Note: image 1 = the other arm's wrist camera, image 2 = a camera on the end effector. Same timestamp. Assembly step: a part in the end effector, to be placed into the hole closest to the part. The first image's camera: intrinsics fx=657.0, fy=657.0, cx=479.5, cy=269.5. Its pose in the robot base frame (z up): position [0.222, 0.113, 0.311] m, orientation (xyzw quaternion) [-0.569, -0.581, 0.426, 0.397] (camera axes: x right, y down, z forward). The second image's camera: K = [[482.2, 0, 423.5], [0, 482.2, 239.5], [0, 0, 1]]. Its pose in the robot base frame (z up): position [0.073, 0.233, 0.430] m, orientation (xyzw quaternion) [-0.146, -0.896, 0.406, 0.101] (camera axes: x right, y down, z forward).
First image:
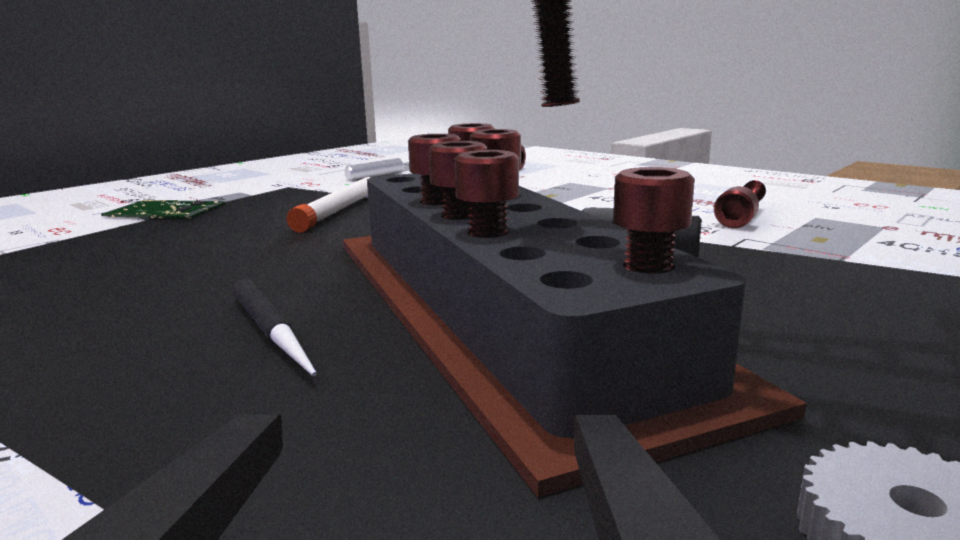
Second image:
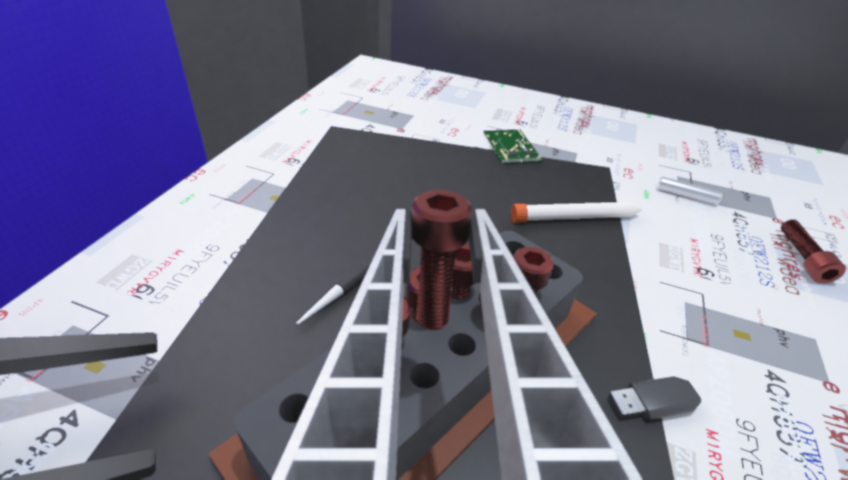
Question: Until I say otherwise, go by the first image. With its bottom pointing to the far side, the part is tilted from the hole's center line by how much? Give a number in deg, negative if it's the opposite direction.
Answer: -1
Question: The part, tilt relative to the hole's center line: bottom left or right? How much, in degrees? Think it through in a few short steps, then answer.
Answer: Bottom at (560, 104)
20 mm back along its center line: (554, 33)
If it were straight, that would be at (561, 32)
The difference has a component of 7.4 px left
At about 3.52 px/mm, that's 7.4 / 3.52 = 2.1 mm
Its rear end leans asin(2.1 / 20) = 6° that way, so its bottom points right
Answer: 6° right
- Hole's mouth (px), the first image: (557, 223)
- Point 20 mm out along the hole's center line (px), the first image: (558, 158)
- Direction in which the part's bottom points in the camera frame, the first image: [0.13, 0.95, 0.29]
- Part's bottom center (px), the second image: (432, 319)
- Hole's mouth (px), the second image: (424, 375)
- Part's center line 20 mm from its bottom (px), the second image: (436, 277)
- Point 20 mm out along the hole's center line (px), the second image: (427, 345)
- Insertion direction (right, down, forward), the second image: [-0.06, 0.76, 0.65]
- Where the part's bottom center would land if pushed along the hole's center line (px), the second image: (426, 376)
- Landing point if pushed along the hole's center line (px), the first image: (558, 222)
